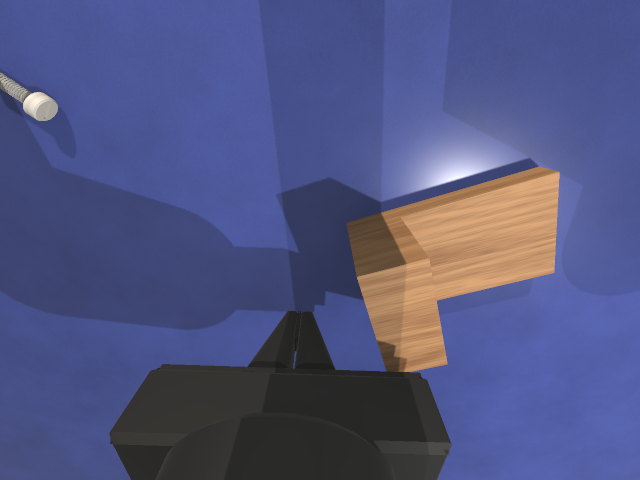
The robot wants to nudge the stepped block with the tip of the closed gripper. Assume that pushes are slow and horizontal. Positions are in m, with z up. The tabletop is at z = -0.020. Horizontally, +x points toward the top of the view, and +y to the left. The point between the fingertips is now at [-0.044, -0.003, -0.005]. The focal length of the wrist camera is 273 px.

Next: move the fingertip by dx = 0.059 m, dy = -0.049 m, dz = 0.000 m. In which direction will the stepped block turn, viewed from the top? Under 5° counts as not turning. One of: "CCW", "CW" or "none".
CW

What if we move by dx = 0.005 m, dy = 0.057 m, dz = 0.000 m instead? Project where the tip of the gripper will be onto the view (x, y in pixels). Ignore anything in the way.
[200, 309]
